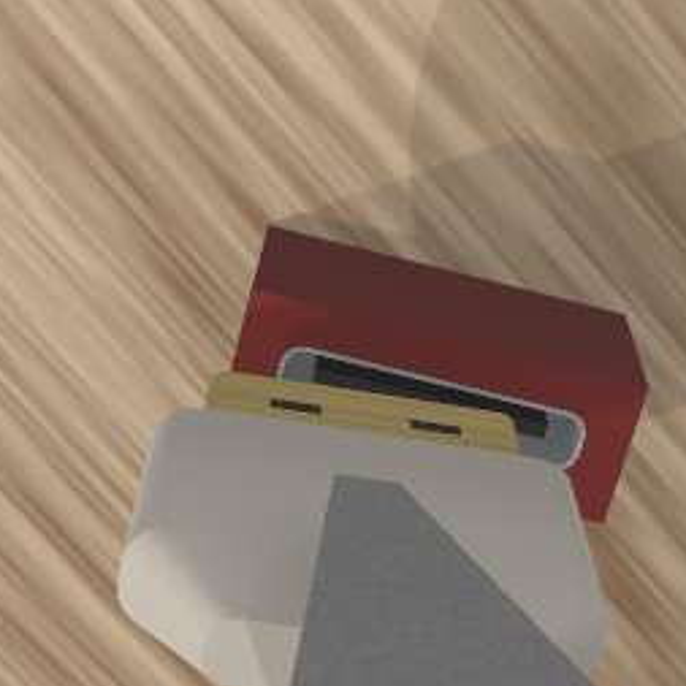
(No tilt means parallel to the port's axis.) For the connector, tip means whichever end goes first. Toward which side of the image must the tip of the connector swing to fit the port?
Right
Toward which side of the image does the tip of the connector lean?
Left
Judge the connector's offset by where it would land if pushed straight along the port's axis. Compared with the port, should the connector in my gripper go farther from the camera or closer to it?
It should go farther from the camera.
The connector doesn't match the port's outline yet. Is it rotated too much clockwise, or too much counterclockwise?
It's rotated too much counterclockwise.
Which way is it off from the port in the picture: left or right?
Left
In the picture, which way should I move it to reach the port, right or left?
right
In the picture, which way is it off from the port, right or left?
left
